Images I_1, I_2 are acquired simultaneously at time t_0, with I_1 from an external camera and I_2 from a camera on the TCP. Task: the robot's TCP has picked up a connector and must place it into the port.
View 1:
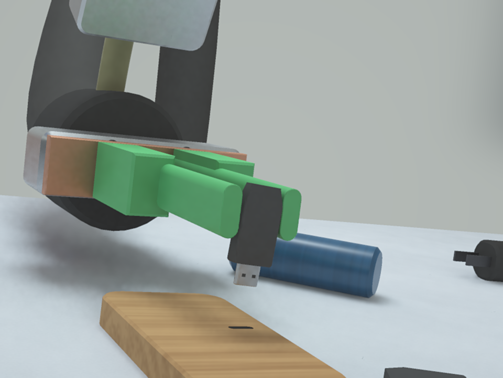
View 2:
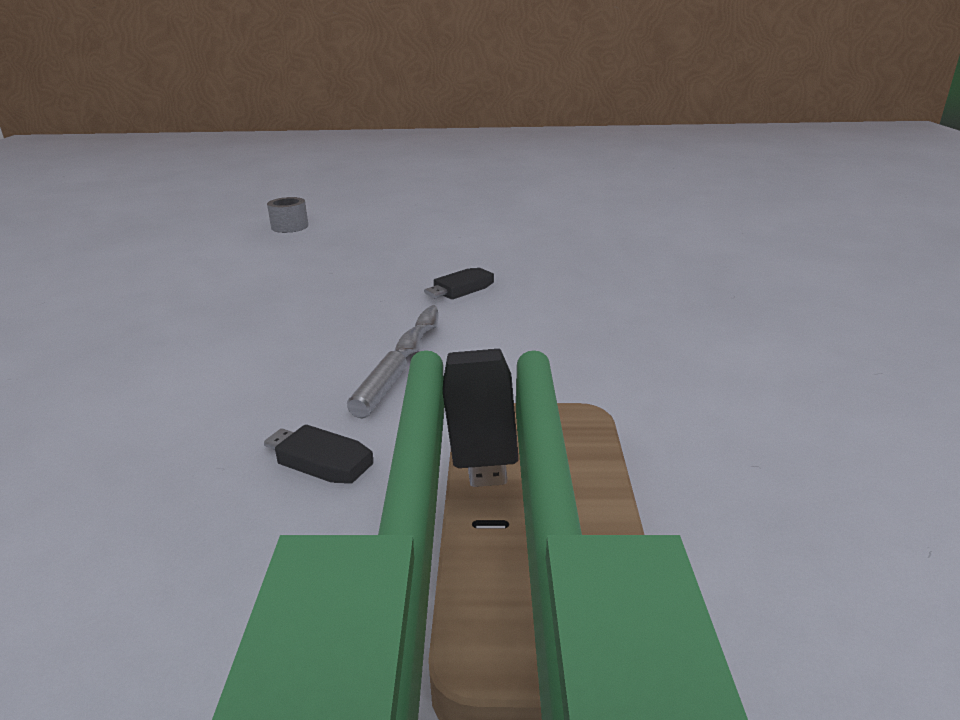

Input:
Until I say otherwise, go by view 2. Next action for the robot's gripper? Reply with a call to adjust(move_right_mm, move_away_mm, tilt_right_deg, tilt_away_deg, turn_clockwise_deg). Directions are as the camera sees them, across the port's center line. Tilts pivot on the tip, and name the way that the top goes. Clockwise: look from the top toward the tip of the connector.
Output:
adjust(0.2, 1.6, 4, 2, 1)
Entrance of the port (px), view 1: (240, 327)
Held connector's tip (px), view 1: (245, 285)
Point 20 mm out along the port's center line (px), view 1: (249, 265)
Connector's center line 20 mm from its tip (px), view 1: (256, 223)
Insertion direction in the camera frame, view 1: [-0.13, 0.99, 0.08]
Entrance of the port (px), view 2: (490, 524)
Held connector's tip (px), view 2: (488, 482)
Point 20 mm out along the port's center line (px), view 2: (489, 454)
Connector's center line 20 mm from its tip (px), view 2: (480, 408)
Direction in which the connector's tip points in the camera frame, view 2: [0.10, 0.86, 0.51]
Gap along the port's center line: 13 mm
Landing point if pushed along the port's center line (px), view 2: (489, 529)
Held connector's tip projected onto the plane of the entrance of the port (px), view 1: (239, 326)
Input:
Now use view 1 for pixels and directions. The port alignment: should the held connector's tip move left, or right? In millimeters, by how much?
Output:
1 mm right
